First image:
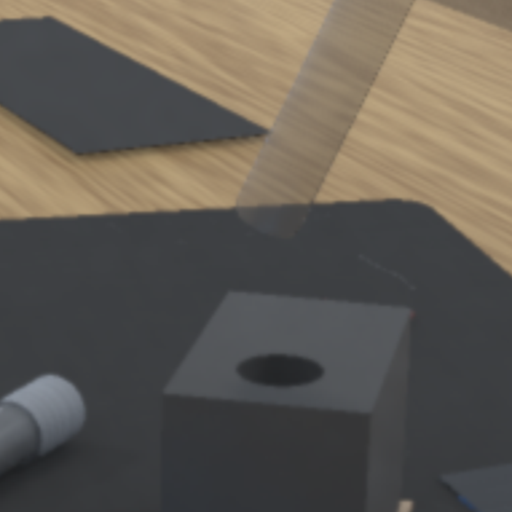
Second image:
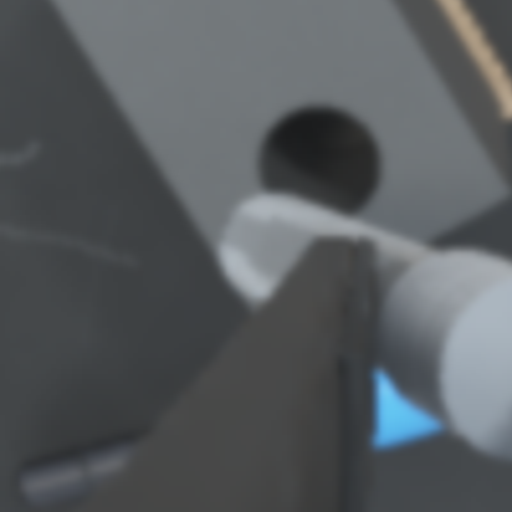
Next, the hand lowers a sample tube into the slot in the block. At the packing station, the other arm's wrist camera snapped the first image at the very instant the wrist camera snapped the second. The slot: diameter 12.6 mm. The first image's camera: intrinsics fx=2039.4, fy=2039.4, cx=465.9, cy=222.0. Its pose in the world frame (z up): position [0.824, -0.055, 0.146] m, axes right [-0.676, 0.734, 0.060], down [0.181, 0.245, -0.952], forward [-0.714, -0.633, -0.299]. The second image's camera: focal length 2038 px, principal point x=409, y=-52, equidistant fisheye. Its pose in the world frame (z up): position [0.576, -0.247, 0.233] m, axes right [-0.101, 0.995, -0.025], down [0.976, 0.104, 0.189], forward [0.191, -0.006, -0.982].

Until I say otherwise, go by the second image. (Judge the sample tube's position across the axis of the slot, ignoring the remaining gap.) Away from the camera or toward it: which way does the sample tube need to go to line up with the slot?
toward
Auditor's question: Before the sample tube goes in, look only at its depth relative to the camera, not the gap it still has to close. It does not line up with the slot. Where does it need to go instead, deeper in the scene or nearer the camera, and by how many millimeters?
Nearer the camera, 1.6 mm
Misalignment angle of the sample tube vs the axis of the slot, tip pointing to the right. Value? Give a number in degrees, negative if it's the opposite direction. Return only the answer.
-16.8
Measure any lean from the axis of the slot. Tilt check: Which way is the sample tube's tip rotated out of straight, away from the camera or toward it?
The tip is rotated 16.5° away from the camera.
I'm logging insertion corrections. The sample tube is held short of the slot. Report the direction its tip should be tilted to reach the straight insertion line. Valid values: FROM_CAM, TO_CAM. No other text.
TO_CAM
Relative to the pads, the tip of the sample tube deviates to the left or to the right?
left
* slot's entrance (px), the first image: x=280, y=370
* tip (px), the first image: x=264, y=220
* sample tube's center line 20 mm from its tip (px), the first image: x=325, y=99
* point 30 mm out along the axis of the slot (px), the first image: x=287, y=169
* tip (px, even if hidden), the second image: x=270, y=245
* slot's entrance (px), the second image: x=319, y=165
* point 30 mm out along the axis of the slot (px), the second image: x=296, y=266
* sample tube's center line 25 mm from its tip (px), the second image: x=352, y=285
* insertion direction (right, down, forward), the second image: [0.03, -0.19, 0.98]
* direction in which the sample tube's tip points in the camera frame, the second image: [-0.32, 0.01, 0.95]
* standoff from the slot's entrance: 21.9 mm
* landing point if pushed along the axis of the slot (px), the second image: x=289, y=173
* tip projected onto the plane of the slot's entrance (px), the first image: x=260, y=366
